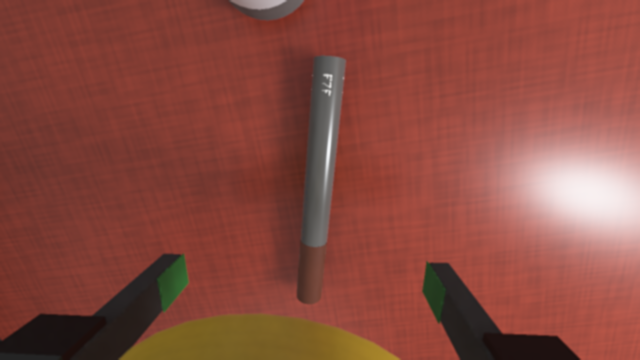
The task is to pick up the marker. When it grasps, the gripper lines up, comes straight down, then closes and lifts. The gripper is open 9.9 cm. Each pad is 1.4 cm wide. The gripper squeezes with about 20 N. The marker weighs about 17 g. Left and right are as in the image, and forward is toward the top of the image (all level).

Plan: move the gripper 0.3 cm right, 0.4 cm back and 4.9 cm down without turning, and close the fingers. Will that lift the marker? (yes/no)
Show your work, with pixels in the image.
Open fingertips: [235, 225] and [398, 230]
Their height above the table: 0.6 cm
Way in: clear.
The fingers overlap it by 1.0 cm from their tips.
Width at the pads: 1.6 cm
Once gripped, the pads press on it head-on.
Weight: about 17 g
Center of mass: [317, 193], 2.5 cm horizontally from the middle of where it's gripped
The pads can hold that.
Answer: yes

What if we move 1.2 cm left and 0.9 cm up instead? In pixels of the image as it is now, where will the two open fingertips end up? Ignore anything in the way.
[145, 281] and [400, 290]

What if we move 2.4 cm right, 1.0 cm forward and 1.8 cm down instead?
[254, 227] and [466, 234]

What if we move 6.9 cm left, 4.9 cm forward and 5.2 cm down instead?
[106, 137] and [276, 139]

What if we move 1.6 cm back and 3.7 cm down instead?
[225, 253] and [397, 259]
